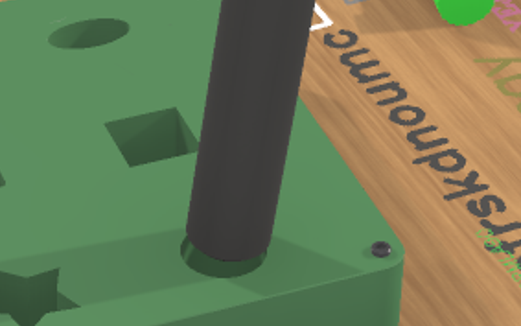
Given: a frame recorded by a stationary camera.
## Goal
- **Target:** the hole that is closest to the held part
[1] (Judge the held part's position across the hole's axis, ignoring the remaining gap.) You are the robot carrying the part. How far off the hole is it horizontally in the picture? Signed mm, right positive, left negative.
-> +0.8 mm
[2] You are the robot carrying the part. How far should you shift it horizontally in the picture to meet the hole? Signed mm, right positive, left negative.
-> -0.8 mm
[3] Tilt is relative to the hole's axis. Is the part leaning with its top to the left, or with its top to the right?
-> Top to the right
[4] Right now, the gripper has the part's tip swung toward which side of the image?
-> Left
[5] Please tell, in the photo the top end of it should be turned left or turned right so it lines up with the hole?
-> left
